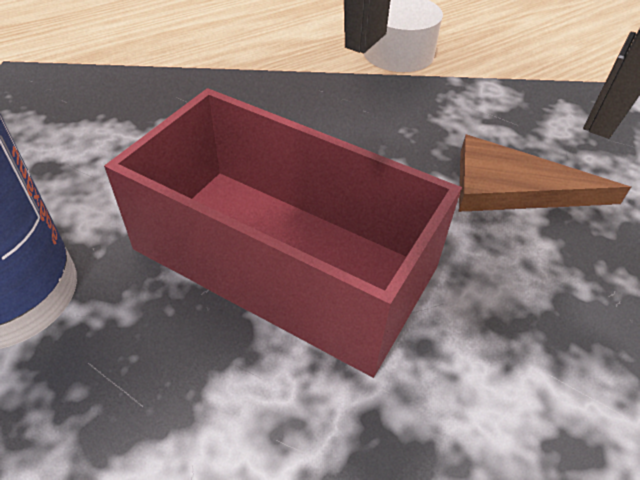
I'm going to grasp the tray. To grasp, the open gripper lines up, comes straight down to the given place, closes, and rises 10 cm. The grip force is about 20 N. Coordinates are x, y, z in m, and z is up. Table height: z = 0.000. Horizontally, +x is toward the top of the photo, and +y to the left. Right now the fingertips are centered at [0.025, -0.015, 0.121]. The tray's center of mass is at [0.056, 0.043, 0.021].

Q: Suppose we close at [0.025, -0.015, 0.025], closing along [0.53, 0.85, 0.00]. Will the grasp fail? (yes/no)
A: no
